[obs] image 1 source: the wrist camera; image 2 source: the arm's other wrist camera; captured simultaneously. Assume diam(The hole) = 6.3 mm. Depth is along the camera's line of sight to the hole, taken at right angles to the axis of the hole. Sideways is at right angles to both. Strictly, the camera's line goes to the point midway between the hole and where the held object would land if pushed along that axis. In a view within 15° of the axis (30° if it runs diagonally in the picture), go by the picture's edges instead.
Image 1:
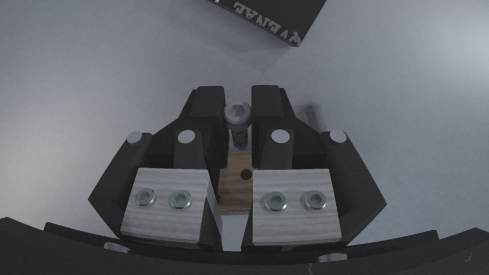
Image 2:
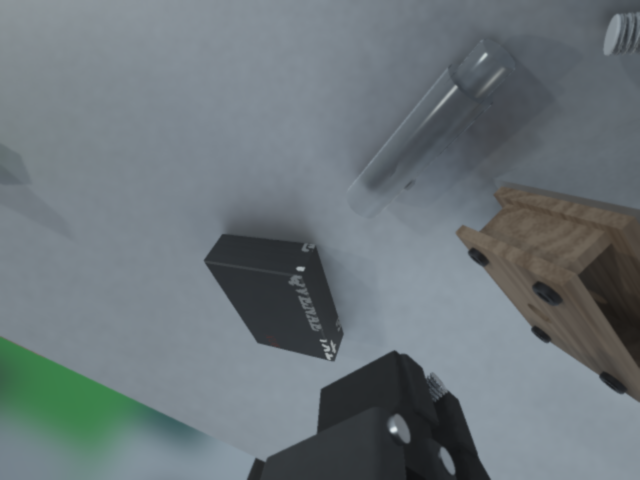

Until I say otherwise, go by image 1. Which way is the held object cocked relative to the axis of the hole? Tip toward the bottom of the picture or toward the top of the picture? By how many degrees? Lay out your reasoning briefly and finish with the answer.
Tip at (240, 144)
20 mm back along its center line: (237, 116)
If it were straight, that would be at (237, 123)
The difference has a component of 6.6 px toward the top of the picture
At about 2.73 px/mm, that's 6.6 / 2.73 = 2.4 mm
Its tail end leans asin(2.4 / 20) = 7° that way, so its tip points toward the bottom of the picture
=> 7 degrees down
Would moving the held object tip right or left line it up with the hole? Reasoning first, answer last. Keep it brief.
Tip at (240, 144), hole at (246, 174)
Gap along the axis ≈ 28.0 mm
Pushed straight in, it lands at (243, 163)
Its miss has a component of 2.5 px left
Scale that way ≈ 1.94 px/mm
Offset = 2.5 / 1.94 = 1.3 mm
=> Right
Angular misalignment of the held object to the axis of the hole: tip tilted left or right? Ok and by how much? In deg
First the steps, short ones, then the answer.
Tip at (240, 144)
20 mm back along its center line: (237, 116)
If it were straight, that would be at (237, 123)
The difference has a component of 0.2 px right
At about 3.04 px/mm, that's 0.2 / 3.04 = 0.1 mm
Its tail end leans asin(0.1 / 20) = 0° that way
=> 0 degrees
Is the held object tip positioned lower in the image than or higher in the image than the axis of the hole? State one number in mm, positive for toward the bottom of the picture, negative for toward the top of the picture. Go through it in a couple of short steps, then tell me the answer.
Tip at (240, 144), hole at (246, 174)
Gap along the axis ≈ 28.0 mm
Pushed straight in, it lands at (243, 163)
Its miss has a component of 11.4 px toward the top of the picture
Scale that way ≈ 1.88 px/mm
Offset = 11.4 / 1.88 = 6.1 mm
=> -6.1
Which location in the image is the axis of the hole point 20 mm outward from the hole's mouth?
(244, 164)
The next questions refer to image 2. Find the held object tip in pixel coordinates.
(439, 381)
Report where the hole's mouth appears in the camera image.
(539, 313)
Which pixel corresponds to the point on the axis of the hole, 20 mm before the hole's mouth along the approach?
(476, 373)
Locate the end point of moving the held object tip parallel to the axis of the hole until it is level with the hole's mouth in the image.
(521, 303)
